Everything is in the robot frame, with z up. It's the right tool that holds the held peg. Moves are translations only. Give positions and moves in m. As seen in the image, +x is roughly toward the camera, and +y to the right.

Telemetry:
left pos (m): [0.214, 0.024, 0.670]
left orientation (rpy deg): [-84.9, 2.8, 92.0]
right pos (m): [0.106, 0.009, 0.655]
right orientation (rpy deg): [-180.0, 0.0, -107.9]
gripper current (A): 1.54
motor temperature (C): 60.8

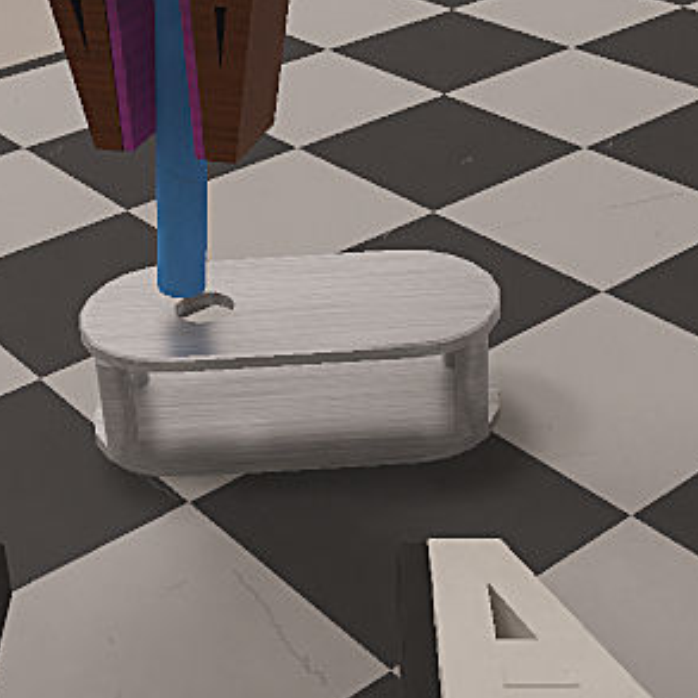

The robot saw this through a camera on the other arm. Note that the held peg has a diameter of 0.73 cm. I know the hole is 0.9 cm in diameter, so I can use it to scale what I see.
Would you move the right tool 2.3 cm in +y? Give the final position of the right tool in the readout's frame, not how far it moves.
[0.106, 0.032, 0.655]
